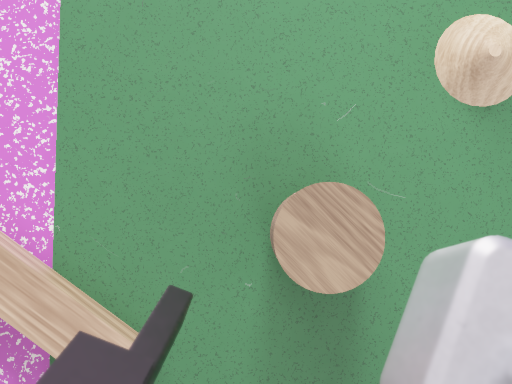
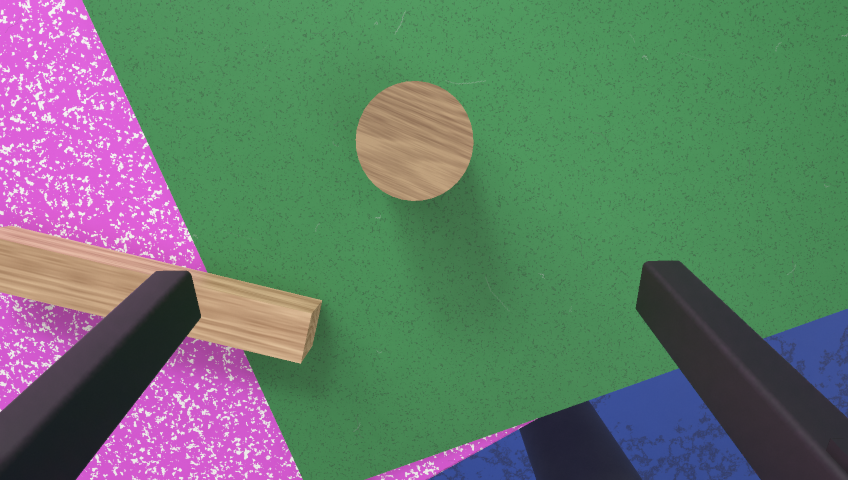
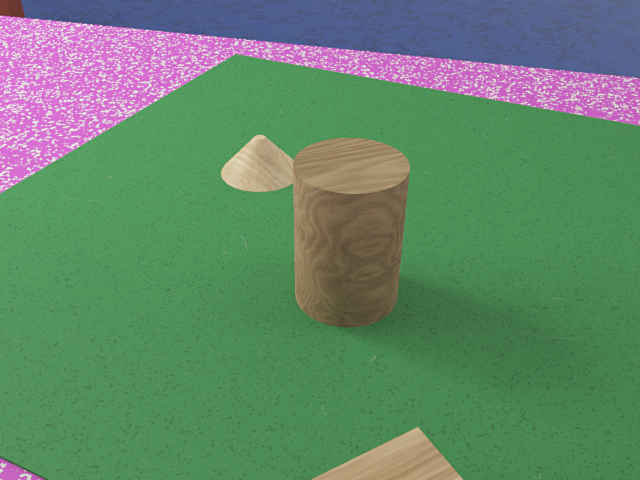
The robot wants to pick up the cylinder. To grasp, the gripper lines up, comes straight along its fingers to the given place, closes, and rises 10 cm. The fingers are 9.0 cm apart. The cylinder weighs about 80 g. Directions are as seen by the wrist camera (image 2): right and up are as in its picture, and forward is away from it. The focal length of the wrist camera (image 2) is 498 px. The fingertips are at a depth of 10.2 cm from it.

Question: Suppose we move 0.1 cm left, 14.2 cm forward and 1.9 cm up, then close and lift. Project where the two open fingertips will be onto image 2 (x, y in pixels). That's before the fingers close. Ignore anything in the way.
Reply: [326, 224] and [510, 220]

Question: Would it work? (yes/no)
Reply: no
